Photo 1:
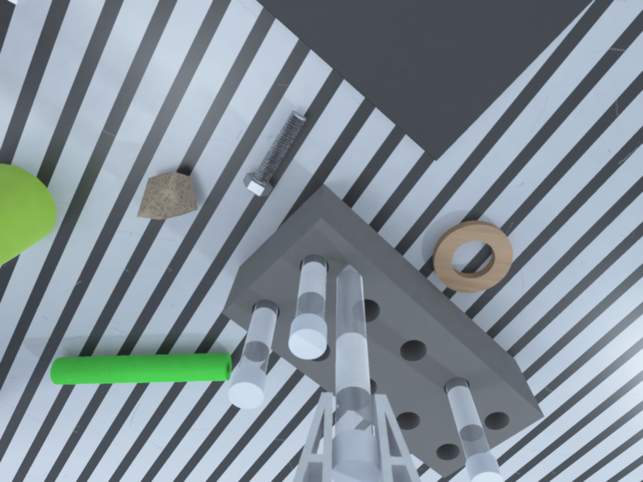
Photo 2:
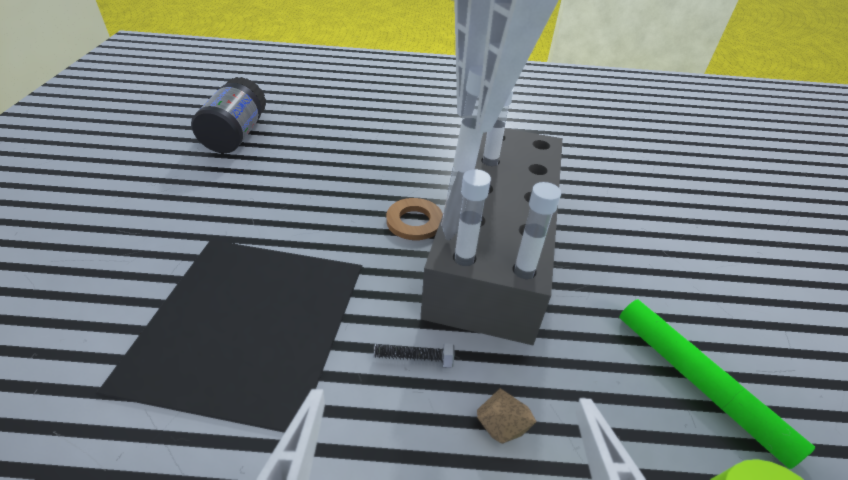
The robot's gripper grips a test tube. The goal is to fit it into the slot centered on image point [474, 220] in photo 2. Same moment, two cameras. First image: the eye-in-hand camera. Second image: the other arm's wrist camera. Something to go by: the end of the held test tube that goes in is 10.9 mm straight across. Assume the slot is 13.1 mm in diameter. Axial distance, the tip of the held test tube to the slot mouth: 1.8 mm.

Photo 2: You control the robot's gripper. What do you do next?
Swing the test tube's tail end 4° to the left and 3° nearer to the camera, pivoting on its tip. Shift the test tube 13.7 mm to the right and 21.7 mm further from the camera. Then guide it straight in.

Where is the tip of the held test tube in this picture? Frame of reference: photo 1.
[349, 267]

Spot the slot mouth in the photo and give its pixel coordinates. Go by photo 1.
[366, 310]

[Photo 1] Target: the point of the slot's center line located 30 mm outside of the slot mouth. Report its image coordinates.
[370, 352]

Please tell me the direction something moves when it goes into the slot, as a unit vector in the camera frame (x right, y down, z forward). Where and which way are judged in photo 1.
[0.02, -0.44, 0.90]

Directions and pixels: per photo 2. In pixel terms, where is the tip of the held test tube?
[448, 238]

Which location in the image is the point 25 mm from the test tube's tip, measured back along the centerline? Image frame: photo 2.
[455, 203]

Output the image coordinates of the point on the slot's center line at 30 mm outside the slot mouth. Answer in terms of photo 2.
[481, 179]

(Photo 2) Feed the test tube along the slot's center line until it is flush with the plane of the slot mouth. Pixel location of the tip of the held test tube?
[448, 241]

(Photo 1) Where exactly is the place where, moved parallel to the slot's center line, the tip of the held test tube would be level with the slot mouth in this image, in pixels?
[348, 265]

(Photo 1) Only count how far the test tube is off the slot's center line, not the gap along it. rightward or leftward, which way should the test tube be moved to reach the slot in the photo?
rightward

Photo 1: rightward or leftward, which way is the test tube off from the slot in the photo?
leftward
